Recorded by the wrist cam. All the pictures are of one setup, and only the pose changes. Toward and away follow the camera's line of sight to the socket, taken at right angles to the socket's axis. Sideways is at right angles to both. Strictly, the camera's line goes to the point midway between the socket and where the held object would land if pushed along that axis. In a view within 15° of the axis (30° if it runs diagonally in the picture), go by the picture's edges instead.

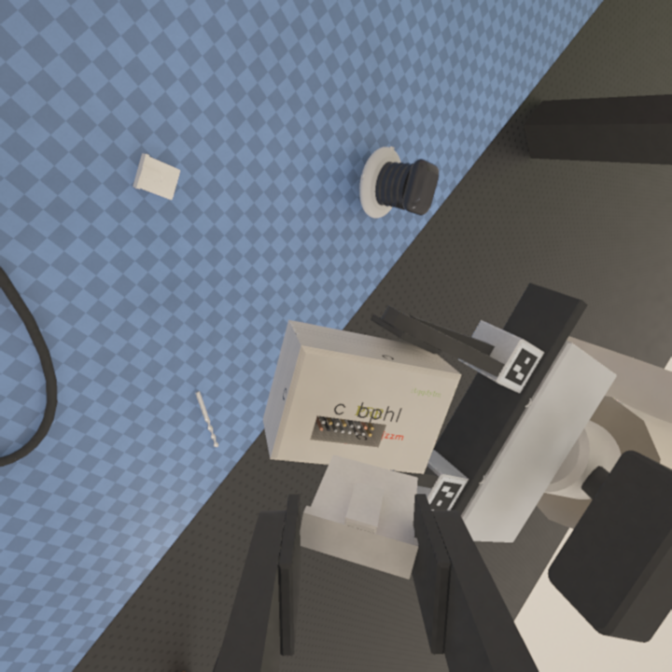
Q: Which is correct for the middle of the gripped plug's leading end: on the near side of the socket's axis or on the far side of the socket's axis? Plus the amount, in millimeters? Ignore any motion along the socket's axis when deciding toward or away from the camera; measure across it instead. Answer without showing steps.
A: 0 mm

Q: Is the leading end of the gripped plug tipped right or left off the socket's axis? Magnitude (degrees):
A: 21 degrees right

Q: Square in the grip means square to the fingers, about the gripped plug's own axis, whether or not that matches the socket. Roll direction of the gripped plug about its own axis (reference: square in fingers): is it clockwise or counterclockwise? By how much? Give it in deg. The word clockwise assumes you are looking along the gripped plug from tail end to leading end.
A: 10 degrees clockwise

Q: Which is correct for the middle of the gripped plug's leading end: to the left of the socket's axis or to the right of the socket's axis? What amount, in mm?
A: 0 mm
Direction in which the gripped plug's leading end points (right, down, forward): [0.20, -0.24, 0.95]

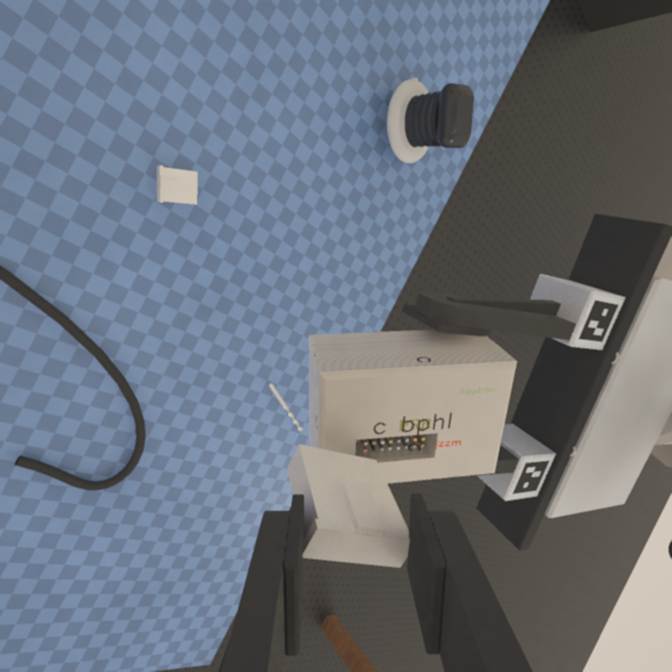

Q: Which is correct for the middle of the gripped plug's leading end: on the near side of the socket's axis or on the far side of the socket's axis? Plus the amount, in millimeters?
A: 6 mm to the near side

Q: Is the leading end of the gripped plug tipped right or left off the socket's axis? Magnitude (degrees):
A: 3 degrees left

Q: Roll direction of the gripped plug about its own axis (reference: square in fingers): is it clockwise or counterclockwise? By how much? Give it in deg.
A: 25 degrees clockwise

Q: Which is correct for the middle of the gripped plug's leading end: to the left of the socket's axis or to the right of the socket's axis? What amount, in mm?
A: 15 mm left
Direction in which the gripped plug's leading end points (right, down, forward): [-0.24, -0.44, 0.86]

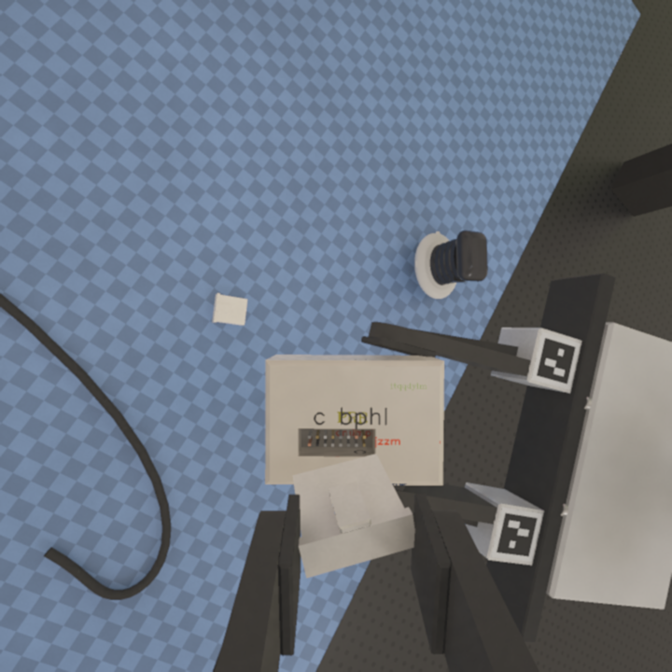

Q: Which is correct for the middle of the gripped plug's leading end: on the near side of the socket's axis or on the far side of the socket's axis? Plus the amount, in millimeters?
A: 4 mm to the far side

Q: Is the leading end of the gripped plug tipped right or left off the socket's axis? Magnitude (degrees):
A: 10 degrees left

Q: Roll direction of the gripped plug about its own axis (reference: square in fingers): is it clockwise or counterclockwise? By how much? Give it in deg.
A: 11 degrees counterclockwise

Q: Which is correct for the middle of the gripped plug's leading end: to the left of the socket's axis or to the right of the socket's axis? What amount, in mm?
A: 0 mm
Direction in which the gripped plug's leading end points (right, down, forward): [-0.18, -0.26, 0.95]

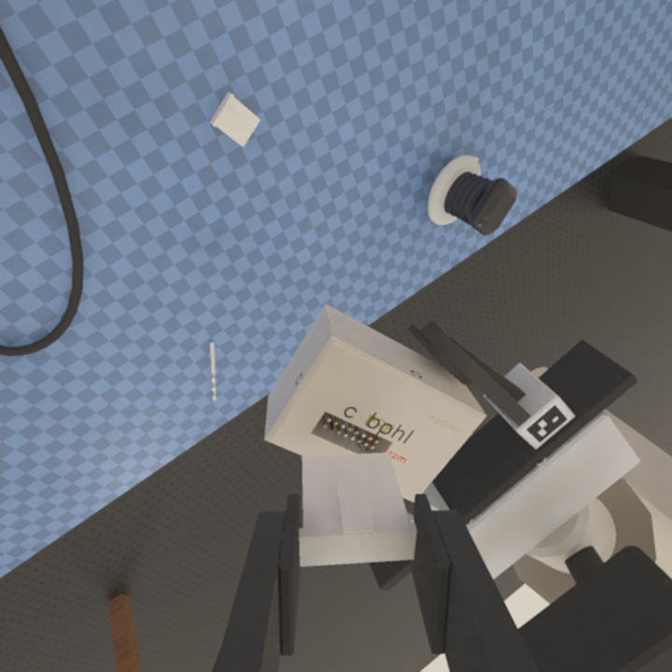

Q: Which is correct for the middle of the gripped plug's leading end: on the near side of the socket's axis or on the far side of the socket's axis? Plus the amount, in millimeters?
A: 1 mm to the near side

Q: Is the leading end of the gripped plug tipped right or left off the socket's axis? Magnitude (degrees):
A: 0 degrees

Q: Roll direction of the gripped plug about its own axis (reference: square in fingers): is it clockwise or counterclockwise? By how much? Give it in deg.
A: 0 degrees

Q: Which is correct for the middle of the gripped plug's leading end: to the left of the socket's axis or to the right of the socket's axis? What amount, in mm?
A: 3 mm left
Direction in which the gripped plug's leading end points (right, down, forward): [-0.08, -0.40, 0.91]

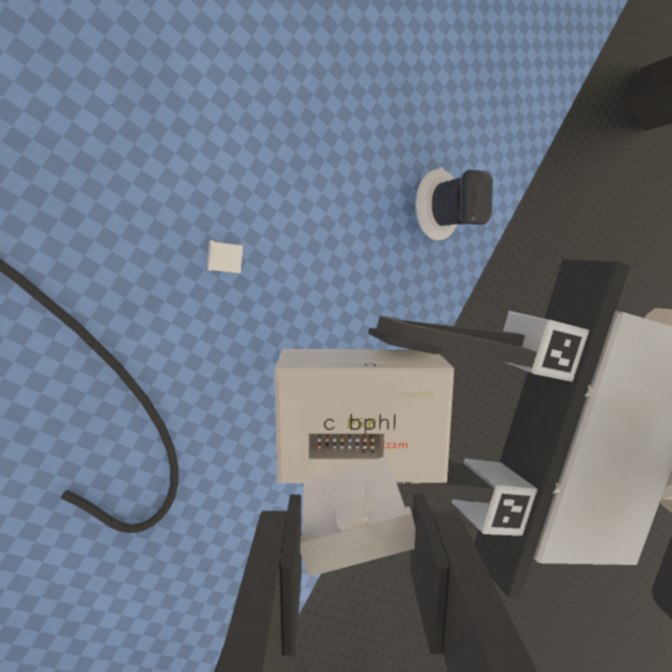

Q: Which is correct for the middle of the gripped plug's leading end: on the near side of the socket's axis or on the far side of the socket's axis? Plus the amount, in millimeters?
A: 0 mm

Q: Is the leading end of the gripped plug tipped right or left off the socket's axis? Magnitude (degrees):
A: 2 degrees left

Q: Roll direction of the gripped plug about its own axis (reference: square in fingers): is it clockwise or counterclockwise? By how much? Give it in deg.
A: 15 degrees counterclockwise

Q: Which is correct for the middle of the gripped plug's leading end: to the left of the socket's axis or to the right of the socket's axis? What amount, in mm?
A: 0 mm
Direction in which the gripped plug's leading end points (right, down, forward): [-0.05, -0.21, 0.98]

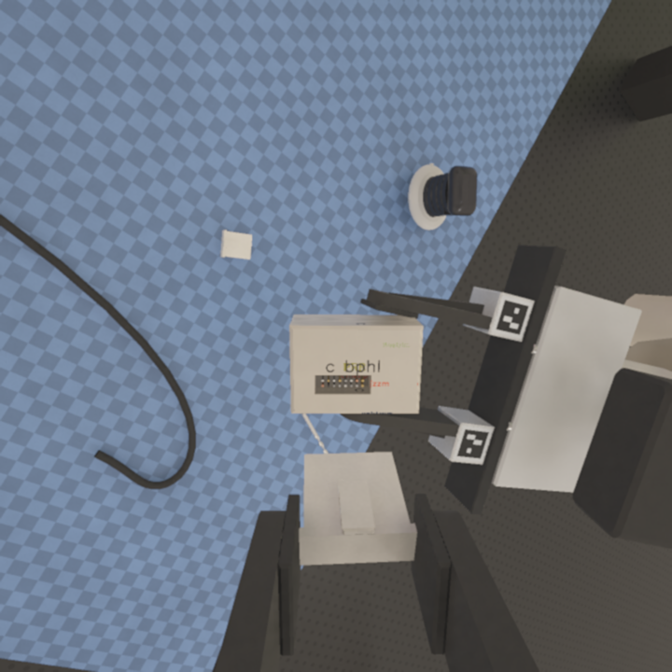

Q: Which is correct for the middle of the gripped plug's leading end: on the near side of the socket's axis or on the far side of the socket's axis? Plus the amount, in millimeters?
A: 2 mm to the near side

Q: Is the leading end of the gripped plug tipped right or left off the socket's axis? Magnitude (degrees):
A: 2 degrees left

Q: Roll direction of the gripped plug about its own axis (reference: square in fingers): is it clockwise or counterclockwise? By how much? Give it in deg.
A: 0 degrees

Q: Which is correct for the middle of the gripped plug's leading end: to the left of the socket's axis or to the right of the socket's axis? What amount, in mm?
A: 1 mm left
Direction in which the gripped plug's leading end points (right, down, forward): [-0.06, -0.42, 0.91]

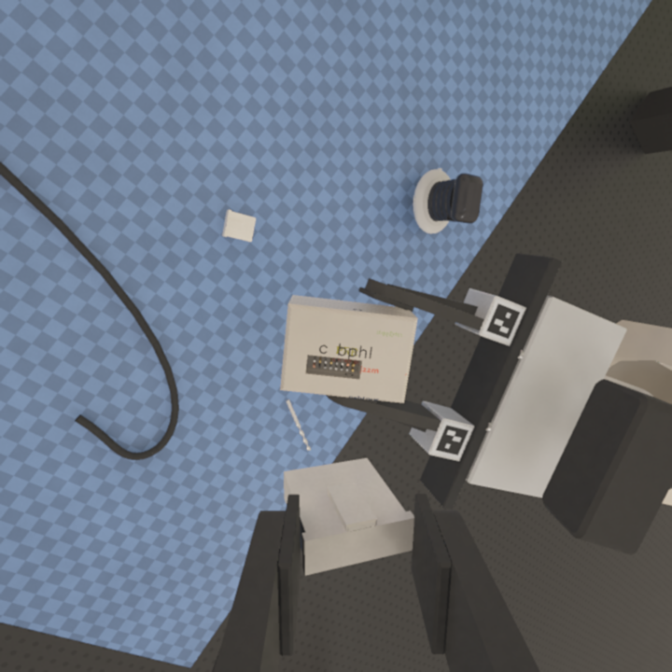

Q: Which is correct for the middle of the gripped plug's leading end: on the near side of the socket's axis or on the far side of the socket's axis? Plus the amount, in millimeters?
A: 5 mm to the far side

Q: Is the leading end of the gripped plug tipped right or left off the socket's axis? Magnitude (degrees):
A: 17 degrees left

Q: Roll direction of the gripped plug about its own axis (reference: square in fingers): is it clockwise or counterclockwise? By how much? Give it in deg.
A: 0 degrees

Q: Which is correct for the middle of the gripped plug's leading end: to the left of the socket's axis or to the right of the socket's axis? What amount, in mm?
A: 2 mm left
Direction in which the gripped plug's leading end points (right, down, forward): [-0.30, -0.26, 0.92]
